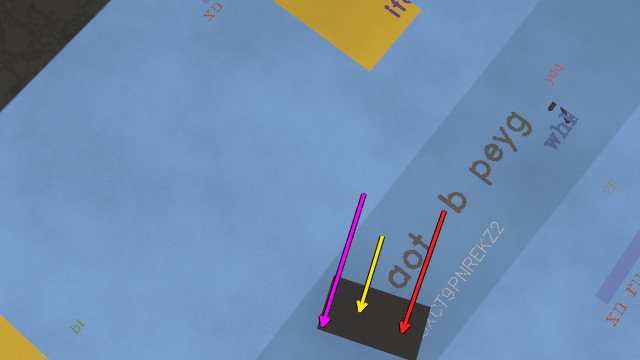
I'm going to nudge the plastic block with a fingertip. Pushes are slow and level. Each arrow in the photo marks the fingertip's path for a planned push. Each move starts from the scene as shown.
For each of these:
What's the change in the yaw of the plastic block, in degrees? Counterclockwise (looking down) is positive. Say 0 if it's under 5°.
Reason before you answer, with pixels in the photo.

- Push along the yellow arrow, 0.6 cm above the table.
Center of mass: (372, 317)
Path: (382, 236) to (359, 310)
Looking along the push, its line passes 0.6 cm right of the center of mass.
Pushing on the right turns it counterclockwise.
Answer: 39

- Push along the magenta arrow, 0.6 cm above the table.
Center of mass: (372, 317)
Path: (363, 194) to (322, 325)
Looking along the push, its line passes 1.8 cm right of the center of mass.
Pushing on the right turns it counterclockwise.
Answer: 52
